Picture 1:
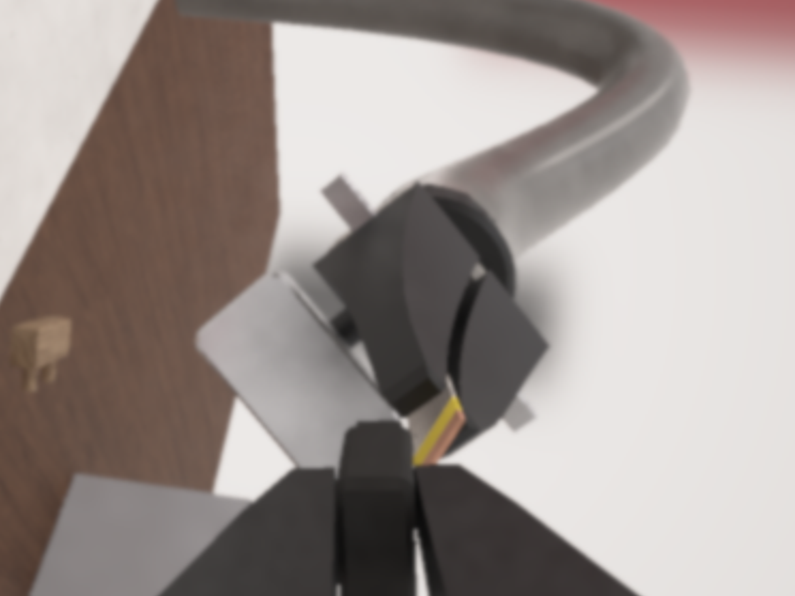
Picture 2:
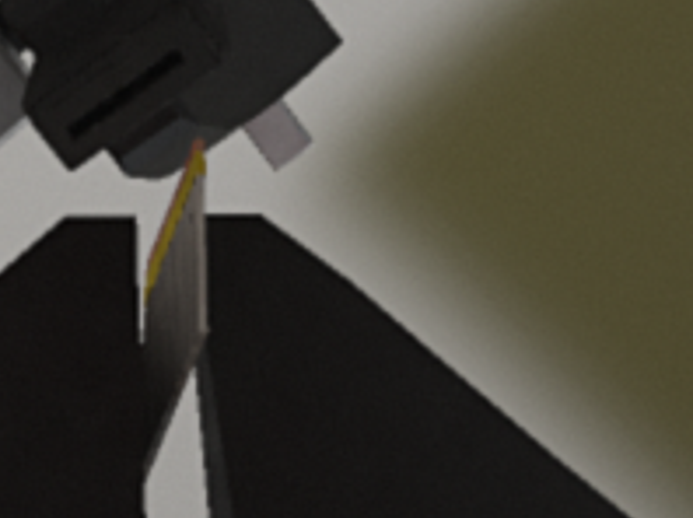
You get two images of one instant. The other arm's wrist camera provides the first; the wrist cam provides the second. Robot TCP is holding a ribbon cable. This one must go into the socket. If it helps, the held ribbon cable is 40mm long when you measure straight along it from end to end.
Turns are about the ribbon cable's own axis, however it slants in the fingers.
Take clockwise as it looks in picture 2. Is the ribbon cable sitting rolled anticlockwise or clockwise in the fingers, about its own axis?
clockwise
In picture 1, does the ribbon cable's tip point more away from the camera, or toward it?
toward
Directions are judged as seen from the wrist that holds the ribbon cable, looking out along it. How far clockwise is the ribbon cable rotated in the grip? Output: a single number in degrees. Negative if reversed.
21.5
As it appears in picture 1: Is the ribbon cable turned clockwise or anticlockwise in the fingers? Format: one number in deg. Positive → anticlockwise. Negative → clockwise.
21.5
